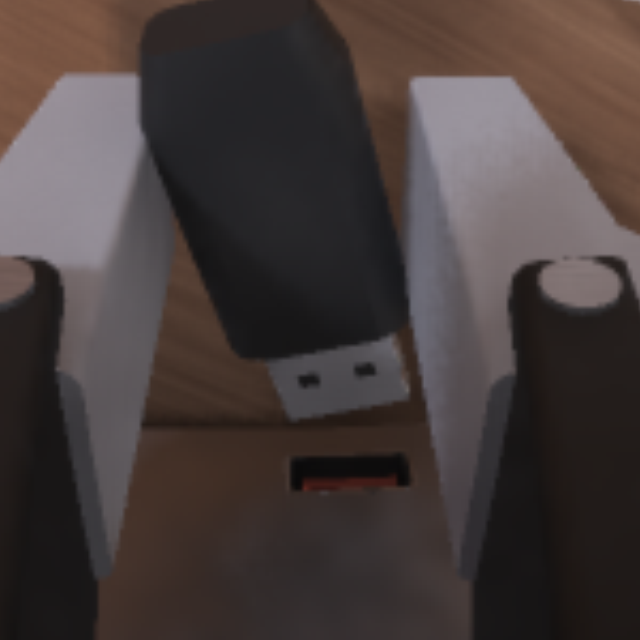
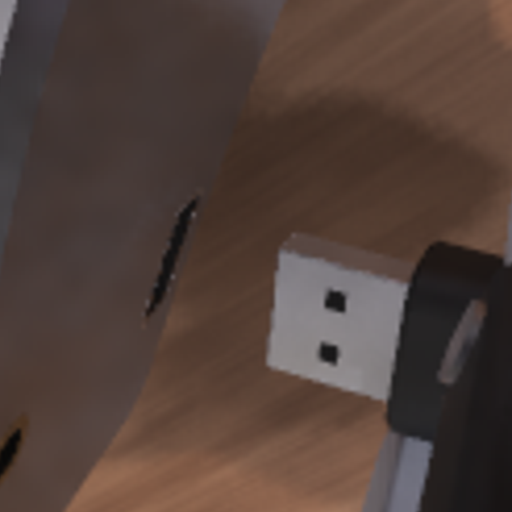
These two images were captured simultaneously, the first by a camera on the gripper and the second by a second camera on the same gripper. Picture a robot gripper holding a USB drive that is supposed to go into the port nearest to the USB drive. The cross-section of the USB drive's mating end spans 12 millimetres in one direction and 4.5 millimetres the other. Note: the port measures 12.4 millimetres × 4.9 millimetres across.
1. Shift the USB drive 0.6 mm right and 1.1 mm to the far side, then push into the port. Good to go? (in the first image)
No. That move goes the wrong way. Swing the USB drive's back end 14 degrees right and 8 degrees to the far side, pivoting on its tip. Roll it 2 degrees counterclockwise, as seen from its back end. Shift the USB drive 0.6 mm right and 1.1 mm to the near side. Then guide it straight in.
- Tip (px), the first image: [348, 395]
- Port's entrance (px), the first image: [349, 472]
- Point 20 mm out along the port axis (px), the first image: [358, 329]
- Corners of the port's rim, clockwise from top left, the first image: [288, 457], [406, 452], [412, 485], [290, 491]
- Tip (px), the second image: [280, 299]
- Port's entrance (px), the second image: [171, 257]
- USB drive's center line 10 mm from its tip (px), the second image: [386, 329]
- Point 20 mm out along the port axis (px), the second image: [373, 356]
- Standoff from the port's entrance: 10.4 mm
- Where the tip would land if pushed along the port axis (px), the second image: [177, 247]
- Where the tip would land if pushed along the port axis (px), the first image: [344, 464]
